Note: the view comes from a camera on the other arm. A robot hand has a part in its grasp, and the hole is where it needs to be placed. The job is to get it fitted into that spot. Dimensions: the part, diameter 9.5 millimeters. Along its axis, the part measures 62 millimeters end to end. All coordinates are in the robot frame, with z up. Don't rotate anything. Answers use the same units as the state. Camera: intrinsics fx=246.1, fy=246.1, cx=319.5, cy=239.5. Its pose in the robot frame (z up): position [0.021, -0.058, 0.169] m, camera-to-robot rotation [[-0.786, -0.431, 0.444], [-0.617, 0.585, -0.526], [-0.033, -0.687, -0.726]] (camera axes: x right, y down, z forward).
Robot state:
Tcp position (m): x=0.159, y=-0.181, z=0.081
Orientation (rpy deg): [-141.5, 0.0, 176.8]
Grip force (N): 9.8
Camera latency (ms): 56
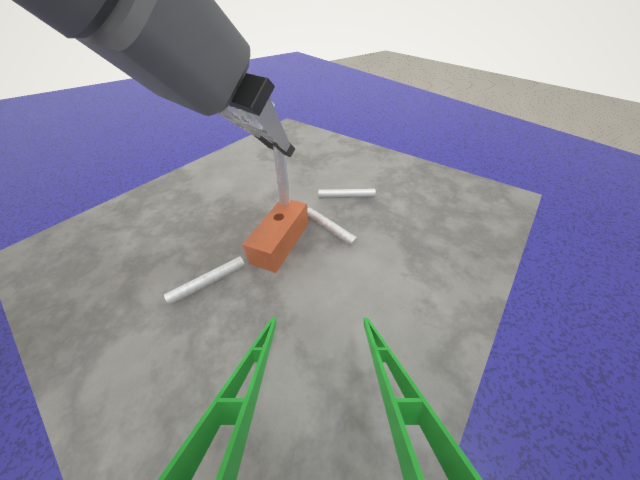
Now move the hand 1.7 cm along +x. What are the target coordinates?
x=0.176, y=-0.181, z=0.081
